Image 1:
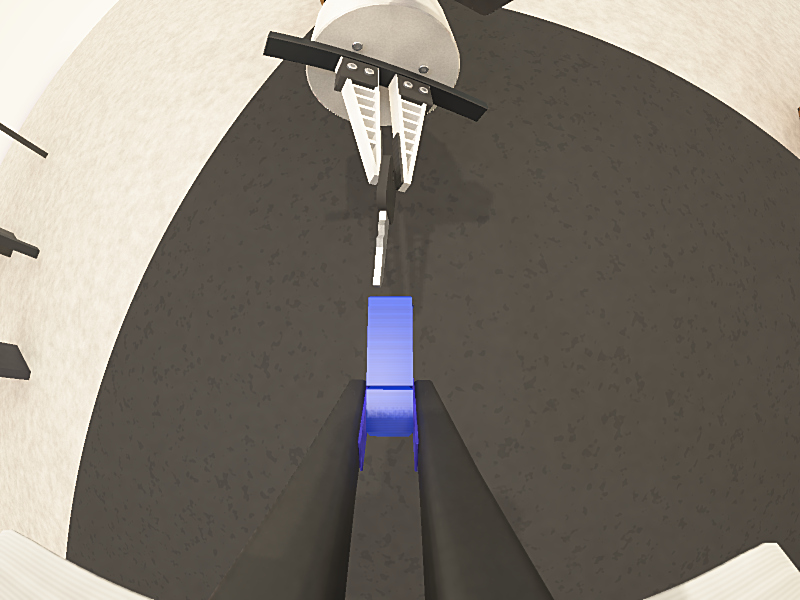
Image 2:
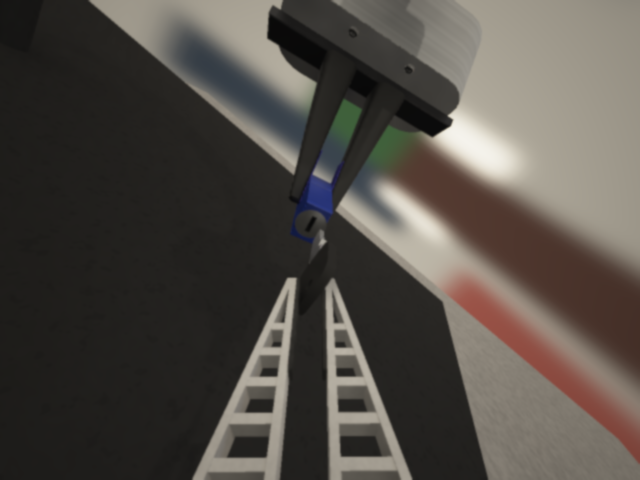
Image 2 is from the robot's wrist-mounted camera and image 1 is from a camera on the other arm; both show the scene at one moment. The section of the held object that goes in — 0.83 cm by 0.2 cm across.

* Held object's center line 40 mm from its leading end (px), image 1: [388, 177]
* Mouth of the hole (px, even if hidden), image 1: [390, 306]

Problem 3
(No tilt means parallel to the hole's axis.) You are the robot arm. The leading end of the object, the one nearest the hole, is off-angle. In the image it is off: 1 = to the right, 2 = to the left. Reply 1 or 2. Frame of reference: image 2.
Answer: 1

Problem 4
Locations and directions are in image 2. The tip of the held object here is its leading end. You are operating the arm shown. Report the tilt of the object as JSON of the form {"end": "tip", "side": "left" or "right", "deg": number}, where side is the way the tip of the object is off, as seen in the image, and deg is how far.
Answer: {"end": "tip", "side": "right", "deg": 2.5}
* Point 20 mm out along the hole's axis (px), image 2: [307, 249]
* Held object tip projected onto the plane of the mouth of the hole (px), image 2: [320, 225]

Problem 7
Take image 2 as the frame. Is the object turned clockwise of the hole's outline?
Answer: Yes.

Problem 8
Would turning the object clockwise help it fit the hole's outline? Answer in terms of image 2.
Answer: No.
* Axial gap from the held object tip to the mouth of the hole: 6.2 mm
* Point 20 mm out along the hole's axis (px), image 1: [391, 248]

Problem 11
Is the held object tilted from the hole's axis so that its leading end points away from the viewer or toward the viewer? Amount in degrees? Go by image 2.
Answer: Away, 6.8 deg

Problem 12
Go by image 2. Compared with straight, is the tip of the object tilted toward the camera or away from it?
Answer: The tip is tilted 6.8° away from the camera.
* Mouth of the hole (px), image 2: [310, 224]

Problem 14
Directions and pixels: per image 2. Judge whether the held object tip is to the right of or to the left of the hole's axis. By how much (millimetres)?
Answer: Right, 4.6 mm

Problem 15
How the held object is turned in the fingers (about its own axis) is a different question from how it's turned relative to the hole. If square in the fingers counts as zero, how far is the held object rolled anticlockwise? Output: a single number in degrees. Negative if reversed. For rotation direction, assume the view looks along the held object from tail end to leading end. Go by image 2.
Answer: -31.7
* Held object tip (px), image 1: [376, 286]
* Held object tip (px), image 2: [320, 232]
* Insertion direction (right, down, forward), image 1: [0.00, 0.94, -0.33]
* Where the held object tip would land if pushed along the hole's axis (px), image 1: [376, 305]

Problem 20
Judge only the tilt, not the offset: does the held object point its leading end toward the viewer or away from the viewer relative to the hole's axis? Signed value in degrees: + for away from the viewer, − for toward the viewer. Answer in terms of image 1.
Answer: 5.6

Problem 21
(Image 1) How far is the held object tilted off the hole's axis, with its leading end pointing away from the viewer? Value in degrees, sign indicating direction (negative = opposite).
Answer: 5.6

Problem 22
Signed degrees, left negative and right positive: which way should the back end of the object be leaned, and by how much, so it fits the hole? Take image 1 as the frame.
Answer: -4.6°
